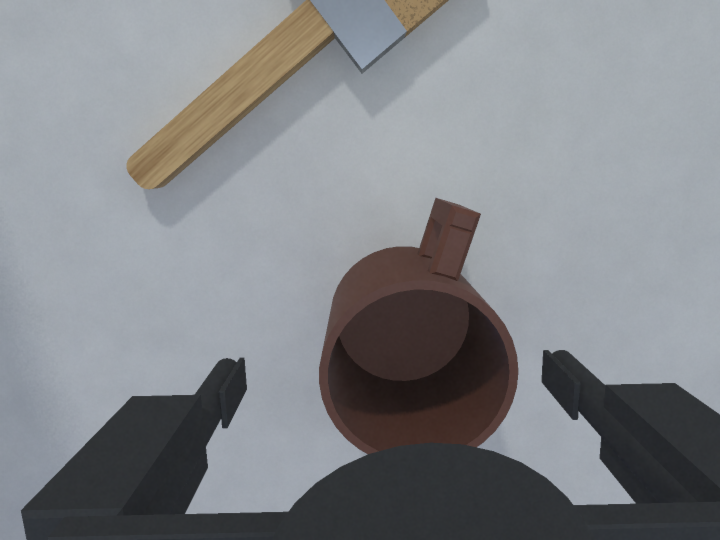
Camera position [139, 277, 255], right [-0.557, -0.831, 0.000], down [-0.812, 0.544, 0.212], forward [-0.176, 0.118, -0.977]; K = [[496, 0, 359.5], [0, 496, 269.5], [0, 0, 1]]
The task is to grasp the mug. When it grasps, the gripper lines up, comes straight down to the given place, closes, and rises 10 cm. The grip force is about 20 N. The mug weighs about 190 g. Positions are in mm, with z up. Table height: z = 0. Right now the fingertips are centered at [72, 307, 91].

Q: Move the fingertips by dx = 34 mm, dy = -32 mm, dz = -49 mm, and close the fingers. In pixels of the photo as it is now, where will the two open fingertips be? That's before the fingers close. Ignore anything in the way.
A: [284, 226] and [527, 220]

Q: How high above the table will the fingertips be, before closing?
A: 42 mm

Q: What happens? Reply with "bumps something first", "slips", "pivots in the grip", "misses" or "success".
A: success

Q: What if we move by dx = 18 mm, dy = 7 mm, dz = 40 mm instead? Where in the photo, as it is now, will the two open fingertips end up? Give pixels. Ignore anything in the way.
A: [152, 395] and [539, 386]

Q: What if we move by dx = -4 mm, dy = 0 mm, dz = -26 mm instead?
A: [266, 353] and [523, 346]
